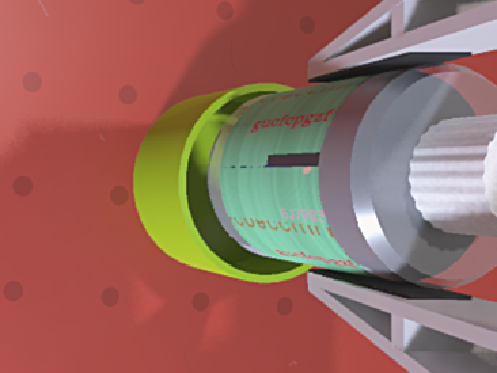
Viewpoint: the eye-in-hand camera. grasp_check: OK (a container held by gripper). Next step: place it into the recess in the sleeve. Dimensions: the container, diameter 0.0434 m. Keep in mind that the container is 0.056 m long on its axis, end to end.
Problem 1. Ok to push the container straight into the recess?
Yes. It's lined up and straight, so push it straight in.
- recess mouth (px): (268, 182)
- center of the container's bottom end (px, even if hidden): (274, 175)
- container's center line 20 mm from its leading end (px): (341, 175)
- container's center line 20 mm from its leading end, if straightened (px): (341, 175)
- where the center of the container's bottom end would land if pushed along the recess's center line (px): (268, 175)
